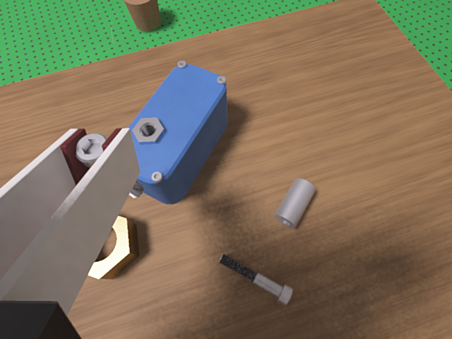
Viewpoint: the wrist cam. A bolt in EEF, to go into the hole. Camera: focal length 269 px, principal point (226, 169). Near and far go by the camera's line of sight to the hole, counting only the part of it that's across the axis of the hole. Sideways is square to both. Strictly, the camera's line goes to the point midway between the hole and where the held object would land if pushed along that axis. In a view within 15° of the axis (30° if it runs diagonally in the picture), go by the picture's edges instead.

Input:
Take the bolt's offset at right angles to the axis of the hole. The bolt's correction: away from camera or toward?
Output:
Away from the camera.
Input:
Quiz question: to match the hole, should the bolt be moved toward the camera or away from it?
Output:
Away from it
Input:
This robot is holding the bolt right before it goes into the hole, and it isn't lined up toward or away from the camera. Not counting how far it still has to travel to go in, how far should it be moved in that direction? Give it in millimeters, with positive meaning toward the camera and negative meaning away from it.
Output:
-36.1 mm
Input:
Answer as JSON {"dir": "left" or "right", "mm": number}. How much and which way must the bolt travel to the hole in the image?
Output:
{"dir": "right", "mm": 25.2}
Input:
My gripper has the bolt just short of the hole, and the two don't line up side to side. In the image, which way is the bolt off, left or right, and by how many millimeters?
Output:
Left, 25.2 mm
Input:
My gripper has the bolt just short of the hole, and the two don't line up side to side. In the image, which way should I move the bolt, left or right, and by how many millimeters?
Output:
Right, 25.2 mm
